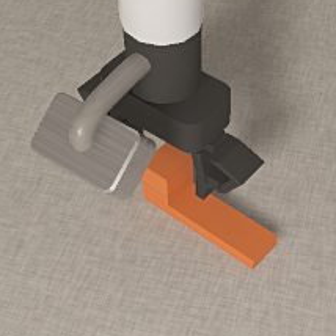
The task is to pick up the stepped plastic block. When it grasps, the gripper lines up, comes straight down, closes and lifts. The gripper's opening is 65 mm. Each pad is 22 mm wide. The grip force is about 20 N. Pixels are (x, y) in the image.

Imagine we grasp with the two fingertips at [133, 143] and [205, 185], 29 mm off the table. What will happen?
It's held firmly, and lifts cleanly.
